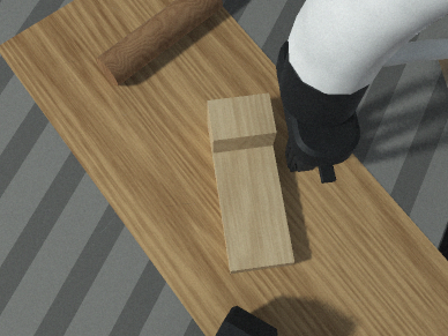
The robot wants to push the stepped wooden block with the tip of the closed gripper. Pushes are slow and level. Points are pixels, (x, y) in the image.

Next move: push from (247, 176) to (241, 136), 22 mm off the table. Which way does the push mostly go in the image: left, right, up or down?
up

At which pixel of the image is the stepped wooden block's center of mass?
(245, 163)

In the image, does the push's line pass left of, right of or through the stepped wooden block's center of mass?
Through it

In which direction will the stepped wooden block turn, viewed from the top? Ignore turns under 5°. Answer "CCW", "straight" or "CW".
straight
